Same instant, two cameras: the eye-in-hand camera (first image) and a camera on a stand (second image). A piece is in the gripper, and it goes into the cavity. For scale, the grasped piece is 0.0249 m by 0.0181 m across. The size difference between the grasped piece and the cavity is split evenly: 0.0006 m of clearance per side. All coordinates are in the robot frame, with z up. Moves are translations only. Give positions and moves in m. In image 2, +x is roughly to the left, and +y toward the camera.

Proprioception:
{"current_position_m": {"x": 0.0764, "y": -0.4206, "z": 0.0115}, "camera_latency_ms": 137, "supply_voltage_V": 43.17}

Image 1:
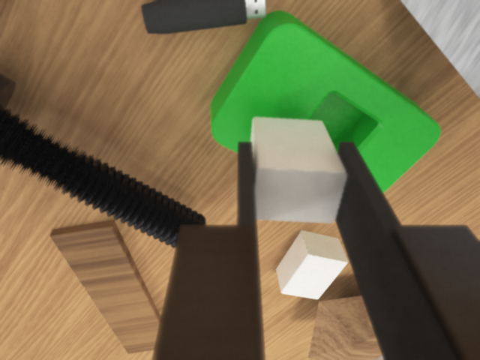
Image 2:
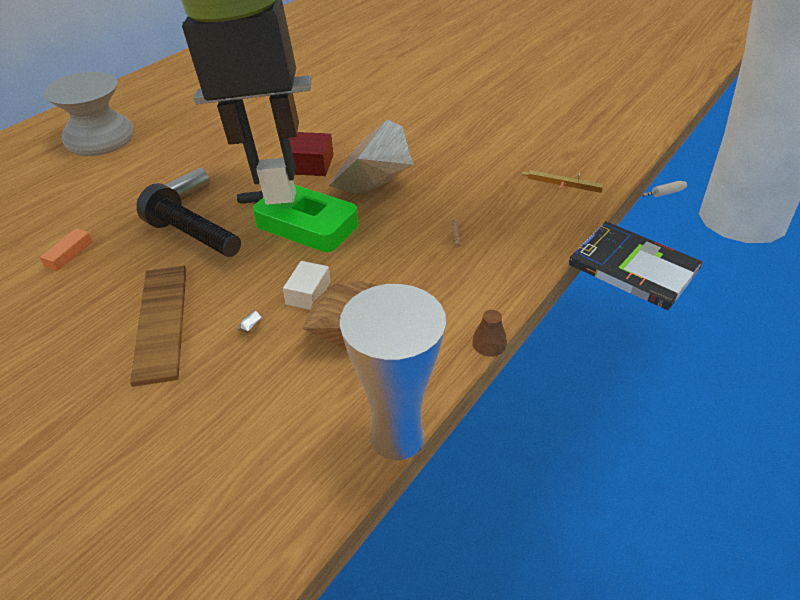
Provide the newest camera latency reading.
137 ms

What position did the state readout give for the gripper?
{"x": 0.0764, "y": -0.4206, "z": 0.0115}
